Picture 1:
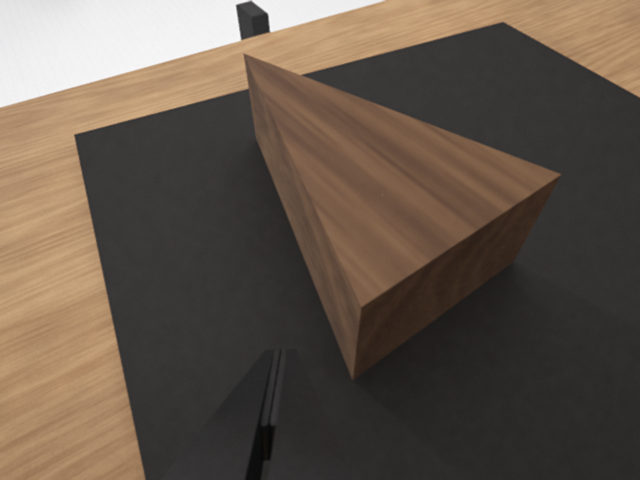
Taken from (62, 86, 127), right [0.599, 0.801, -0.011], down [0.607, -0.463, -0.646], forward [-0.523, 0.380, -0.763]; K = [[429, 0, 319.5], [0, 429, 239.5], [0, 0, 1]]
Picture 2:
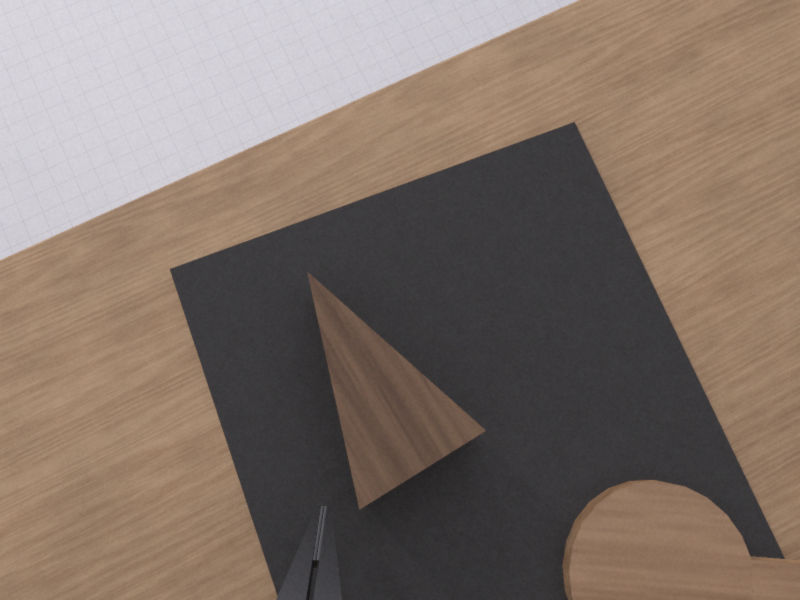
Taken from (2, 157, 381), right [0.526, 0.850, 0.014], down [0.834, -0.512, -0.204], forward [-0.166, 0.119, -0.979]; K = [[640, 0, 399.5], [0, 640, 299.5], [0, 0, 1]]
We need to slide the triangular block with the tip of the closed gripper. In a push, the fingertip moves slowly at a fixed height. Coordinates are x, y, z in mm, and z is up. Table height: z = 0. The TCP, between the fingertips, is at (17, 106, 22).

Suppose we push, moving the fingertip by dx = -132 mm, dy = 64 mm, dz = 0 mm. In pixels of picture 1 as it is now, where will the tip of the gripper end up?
(241, 75)

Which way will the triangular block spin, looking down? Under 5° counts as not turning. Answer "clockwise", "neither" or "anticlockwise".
neither

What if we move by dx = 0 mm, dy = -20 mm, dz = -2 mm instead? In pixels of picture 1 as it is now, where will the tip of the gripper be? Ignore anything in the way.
(215, 410)

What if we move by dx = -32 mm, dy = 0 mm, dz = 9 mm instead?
(217, 262)
